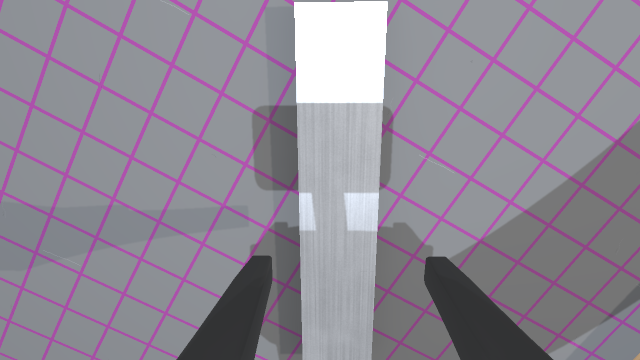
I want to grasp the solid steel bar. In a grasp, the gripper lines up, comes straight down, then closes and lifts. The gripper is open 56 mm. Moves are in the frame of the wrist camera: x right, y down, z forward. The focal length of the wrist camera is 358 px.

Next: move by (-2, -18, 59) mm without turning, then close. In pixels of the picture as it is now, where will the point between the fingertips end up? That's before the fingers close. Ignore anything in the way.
(336, 206)

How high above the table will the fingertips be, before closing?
6 mm

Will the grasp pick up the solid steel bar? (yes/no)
yes
